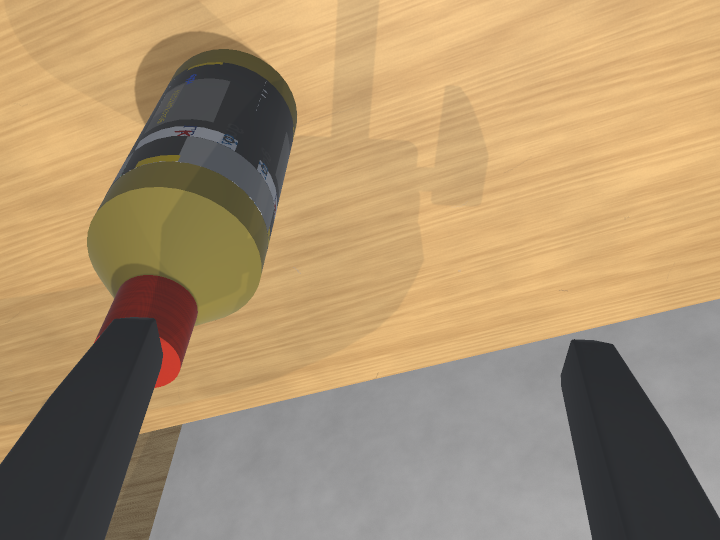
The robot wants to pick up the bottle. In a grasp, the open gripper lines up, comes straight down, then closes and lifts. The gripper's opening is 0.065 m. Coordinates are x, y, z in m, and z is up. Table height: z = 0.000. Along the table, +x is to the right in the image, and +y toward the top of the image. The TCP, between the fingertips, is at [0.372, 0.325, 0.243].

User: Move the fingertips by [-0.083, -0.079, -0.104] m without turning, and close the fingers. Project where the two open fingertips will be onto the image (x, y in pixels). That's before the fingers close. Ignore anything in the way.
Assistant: [38, 278] and [226, 288]

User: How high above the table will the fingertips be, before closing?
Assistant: 0.139 m

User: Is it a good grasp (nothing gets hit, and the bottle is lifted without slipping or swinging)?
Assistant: Yes
